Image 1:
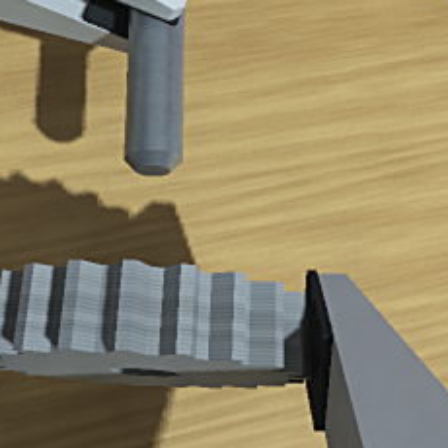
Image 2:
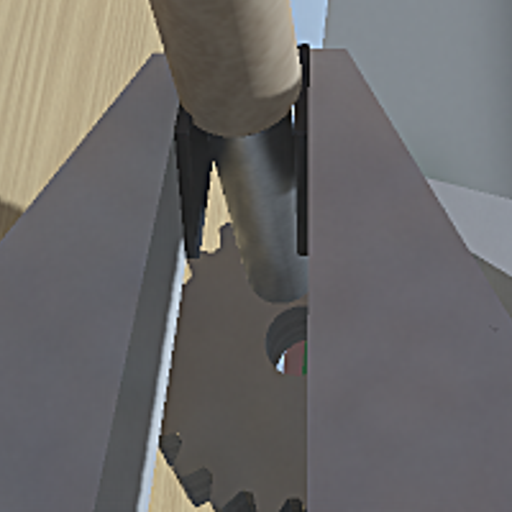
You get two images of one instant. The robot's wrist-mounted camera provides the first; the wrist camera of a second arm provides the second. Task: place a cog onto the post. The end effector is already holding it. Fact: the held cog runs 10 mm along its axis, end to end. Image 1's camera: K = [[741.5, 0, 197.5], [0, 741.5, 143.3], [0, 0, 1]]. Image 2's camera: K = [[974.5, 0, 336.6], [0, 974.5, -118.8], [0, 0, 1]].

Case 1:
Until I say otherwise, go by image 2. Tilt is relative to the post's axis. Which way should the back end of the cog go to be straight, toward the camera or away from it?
Away from the camera, by 3.6°.
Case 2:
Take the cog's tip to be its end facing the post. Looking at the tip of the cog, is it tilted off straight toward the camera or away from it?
Away
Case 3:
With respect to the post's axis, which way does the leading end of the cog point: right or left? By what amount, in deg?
left, 1.4 degrees
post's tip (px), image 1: [153, 171]
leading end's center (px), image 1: [149, 298]
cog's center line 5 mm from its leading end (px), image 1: [146, 336]
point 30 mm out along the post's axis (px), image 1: [147, 387]
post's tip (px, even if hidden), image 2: [284, 274]
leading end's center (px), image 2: [299, 339]
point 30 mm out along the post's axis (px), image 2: [307, 374]
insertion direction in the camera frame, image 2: [-0.07, -0.74, -0.67]
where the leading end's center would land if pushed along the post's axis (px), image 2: [285, 275]
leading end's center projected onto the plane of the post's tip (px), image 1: [153, 170]
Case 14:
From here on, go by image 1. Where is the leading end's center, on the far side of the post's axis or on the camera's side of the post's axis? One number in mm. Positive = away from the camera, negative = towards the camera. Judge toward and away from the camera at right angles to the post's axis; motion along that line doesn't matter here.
-0.1
